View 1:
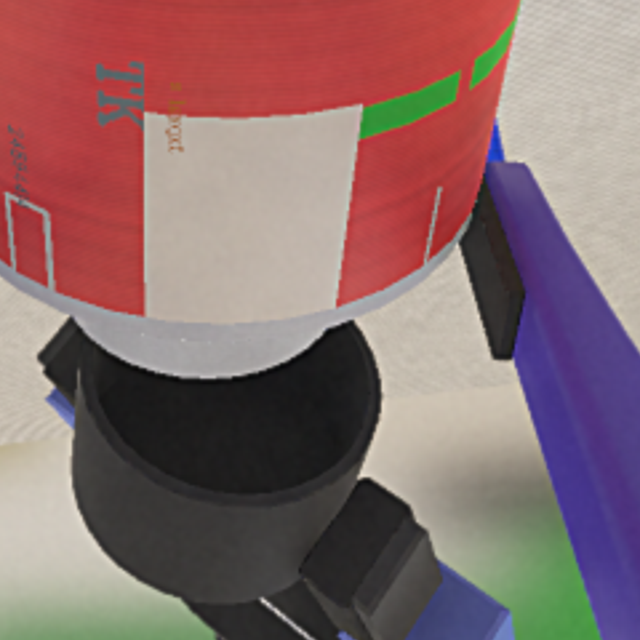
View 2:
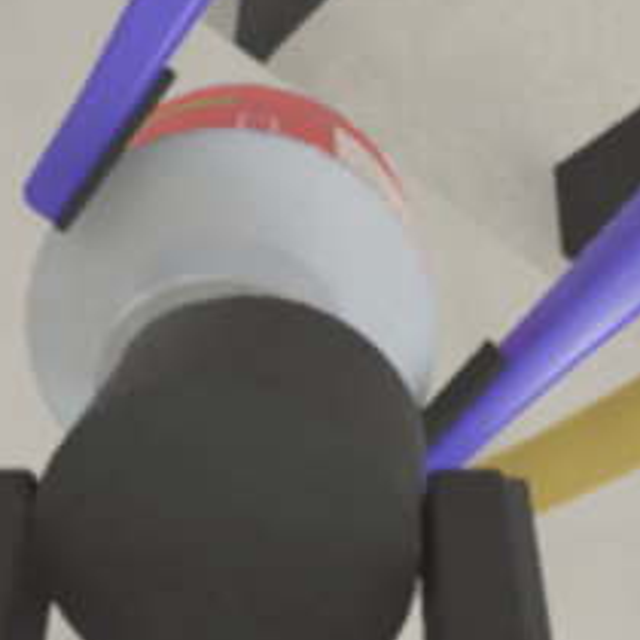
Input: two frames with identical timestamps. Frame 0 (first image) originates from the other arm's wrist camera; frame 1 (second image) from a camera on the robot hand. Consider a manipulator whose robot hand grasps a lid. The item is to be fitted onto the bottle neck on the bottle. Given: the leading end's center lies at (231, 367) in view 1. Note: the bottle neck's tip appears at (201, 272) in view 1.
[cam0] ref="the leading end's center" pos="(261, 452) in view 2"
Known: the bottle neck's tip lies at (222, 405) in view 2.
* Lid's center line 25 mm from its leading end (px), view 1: (210, 458)
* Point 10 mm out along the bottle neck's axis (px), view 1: (199, 320)
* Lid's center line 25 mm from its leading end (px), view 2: (227, 547)
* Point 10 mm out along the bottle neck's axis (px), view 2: (217, 434)
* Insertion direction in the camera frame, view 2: [0.00, -0.52, 0.86]
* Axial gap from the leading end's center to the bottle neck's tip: 15.5 mm
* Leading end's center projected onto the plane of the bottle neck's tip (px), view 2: (265, 405)
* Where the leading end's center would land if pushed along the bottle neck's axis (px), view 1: (235, 294)

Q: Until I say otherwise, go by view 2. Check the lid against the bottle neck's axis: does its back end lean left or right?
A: Left

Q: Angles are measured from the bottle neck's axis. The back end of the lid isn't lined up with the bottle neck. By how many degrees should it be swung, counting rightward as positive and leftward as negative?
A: +7°

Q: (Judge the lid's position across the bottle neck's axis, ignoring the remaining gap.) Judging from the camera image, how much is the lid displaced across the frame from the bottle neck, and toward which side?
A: 6.5 mm toward the right
